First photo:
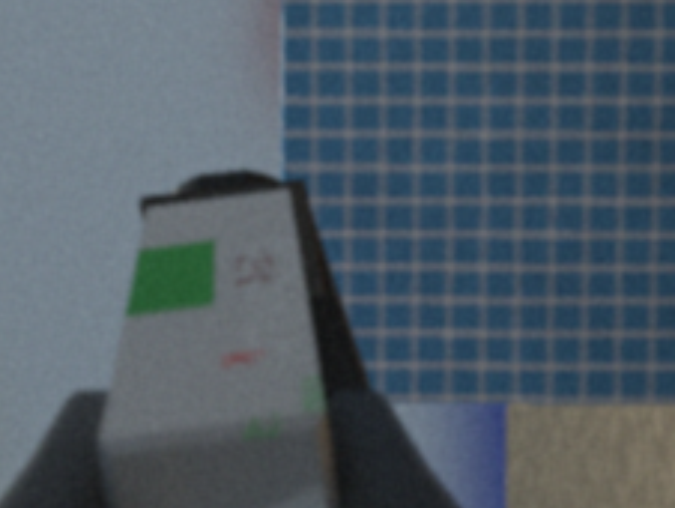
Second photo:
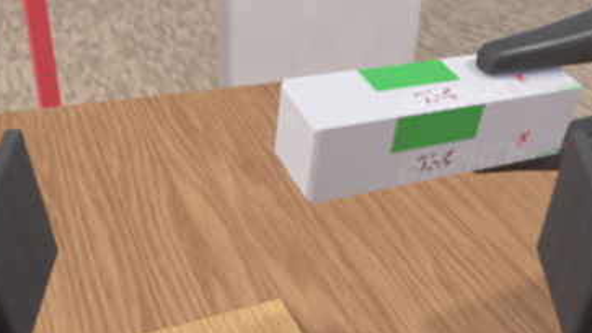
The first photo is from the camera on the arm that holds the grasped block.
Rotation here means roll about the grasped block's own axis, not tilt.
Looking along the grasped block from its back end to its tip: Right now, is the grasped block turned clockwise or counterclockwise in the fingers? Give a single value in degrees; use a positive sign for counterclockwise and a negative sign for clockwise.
8

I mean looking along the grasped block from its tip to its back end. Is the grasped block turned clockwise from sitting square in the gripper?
Yes

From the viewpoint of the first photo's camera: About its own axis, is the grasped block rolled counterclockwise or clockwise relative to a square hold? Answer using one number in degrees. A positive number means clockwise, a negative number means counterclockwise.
-8

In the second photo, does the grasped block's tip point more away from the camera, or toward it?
Toward

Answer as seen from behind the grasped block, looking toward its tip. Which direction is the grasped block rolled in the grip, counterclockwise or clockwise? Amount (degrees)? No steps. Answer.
8° counterclockwise
